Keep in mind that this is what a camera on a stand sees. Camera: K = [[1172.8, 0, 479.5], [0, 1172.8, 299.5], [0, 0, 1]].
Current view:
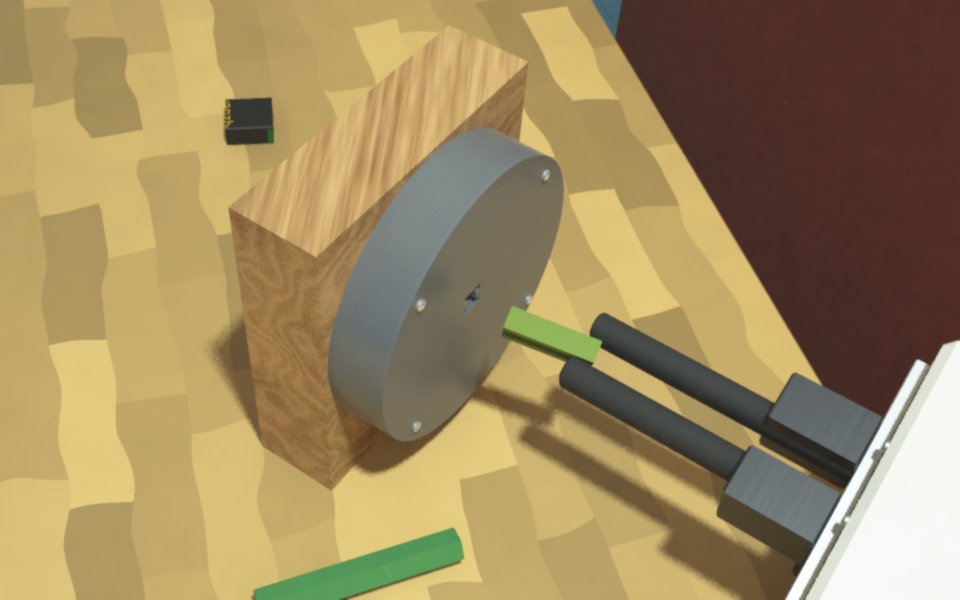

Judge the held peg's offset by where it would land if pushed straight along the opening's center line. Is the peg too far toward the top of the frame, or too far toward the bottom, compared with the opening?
Too far toward the bottom
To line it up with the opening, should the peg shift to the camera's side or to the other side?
the camera's side
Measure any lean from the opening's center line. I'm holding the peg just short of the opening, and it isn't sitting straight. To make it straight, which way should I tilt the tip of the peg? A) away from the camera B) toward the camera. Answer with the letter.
A
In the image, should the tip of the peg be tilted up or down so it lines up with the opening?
up
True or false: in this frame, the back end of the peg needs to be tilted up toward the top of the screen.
False
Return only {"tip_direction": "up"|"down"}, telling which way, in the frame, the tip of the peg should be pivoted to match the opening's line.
{"tip_direction": "up"}
